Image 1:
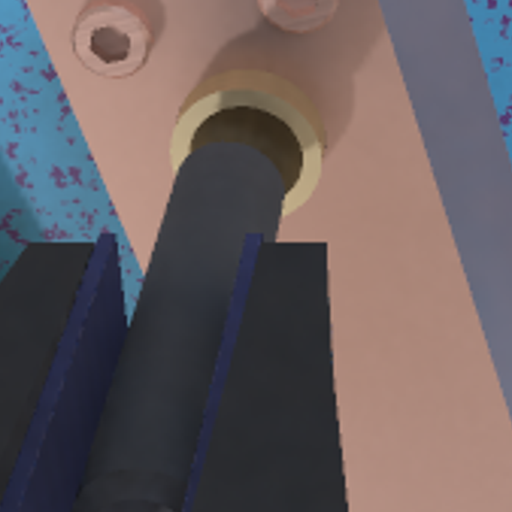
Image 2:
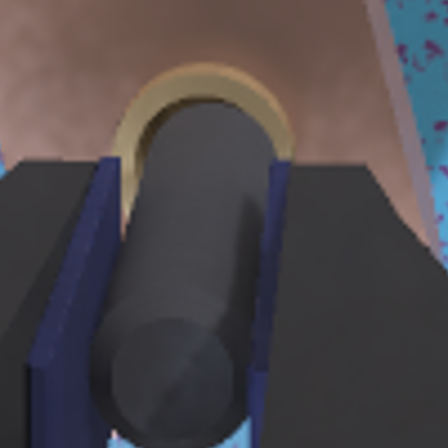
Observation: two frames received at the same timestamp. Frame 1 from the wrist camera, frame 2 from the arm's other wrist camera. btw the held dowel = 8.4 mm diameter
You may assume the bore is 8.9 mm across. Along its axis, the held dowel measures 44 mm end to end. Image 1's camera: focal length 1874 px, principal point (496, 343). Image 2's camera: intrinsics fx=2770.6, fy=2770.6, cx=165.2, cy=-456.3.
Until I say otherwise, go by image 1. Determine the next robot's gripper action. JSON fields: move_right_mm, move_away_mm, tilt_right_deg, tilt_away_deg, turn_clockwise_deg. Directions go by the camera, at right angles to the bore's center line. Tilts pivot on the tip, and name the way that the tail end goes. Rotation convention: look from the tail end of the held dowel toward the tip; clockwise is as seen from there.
{"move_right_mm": 0.6, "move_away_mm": -0.8, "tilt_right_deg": 1, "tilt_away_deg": 1, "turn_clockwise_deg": 0}
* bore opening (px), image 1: (246, 157)
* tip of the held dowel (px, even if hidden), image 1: (231, 183)
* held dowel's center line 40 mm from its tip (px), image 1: (150, 499)
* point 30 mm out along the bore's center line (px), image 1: (196, 378)
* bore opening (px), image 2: (202, 164)
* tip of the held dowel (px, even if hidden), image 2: (213, 164)
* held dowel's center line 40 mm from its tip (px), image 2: (177, 354)
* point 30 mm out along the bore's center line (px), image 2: (174, 279)
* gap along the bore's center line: 3.0 mm
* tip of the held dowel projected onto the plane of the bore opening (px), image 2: (215, 154)
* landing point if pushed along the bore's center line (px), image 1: (236, 164)
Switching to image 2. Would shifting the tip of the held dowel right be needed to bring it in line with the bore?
no
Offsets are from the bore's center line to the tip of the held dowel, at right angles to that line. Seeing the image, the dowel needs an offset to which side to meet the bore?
The left
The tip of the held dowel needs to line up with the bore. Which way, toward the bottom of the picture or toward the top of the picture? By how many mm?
down, 0.6 mm
